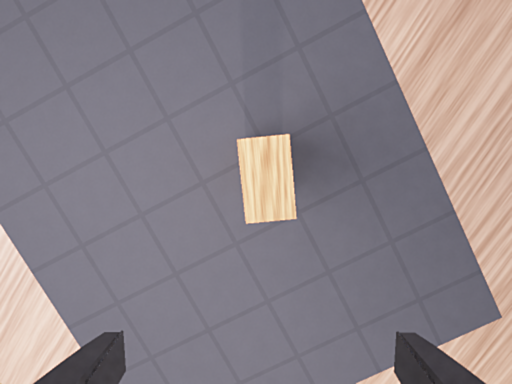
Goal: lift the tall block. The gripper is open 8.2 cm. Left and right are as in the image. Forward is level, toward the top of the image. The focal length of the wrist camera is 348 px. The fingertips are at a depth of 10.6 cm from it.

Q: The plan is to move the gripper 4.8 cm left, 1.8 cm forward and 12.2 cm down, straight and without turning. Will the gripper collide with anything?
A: Yes.

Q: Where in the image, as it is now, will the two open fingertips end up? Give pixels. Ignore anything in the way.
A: [121, 208] and [248, 208]

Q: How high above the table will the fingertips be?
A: 0.6 cm

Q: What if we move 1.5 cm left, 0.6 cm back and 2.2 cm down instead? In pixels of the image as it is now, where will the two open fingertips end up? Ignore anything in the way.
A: [108, 329] and [330, 329]

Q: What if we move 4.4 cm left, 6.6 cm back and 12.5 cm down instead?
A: [136, 328] and [254, 328]
